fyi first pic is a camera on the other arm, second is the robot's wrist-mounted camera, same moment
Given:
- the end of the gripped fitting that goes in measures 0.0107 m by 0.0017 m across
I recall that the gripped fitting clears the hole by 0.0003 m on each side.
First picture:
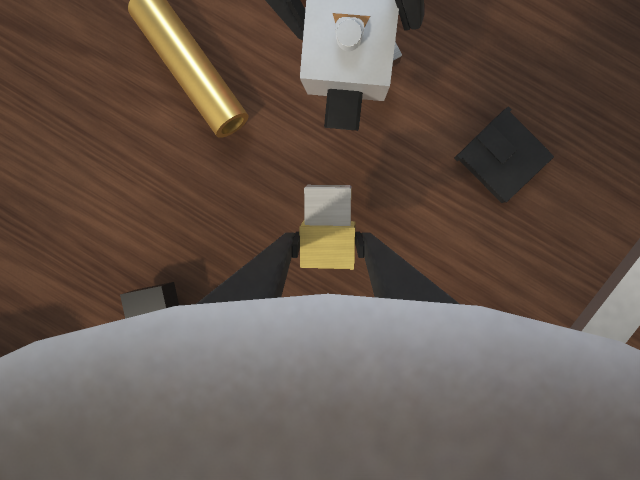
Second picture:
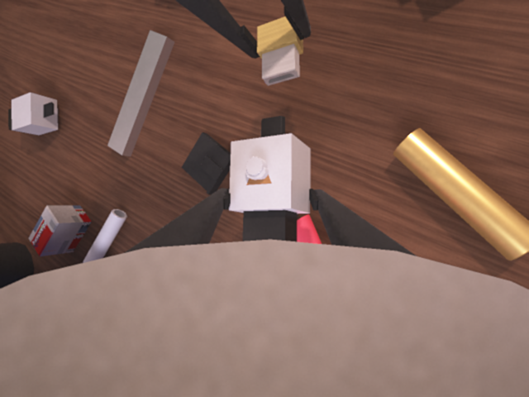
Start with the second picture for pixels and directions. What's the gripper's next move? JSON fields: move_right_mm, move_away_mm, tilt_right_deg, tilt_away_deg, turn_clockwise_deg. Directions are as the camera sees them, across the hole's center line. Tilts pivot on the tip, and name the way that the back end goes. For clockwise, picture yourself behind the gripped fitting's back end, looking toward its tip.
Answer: {"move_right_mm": 3.6, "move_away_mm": -1.6, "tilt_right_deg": 2, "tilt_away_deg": -9, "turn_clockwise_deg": 1}
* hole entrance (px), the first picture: (328, 186)
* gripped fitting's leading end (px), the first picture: (341, 128)
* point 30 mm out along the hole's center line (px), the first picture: (328, 85)
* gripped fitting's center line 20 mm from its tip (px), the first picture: (348, 60)
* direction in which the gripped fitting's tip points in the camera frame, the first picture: [-0.10, 0.98, 0.14]
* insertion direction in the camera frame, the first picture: [0.00, 0.96, 0.27]
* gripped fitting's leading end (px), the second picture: (272, 117)
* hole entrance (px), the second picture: (280, 78)
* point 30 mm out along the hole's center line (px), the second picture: (281, 144)
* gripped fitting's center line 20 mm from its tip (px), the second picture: (271, 166)
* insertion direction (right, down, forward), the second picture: [-0.01, -0.96, 0.30]
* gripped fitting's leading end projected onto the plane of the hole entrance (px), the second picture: (272, 80)
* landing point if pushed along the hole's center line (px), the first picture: (340, 186)
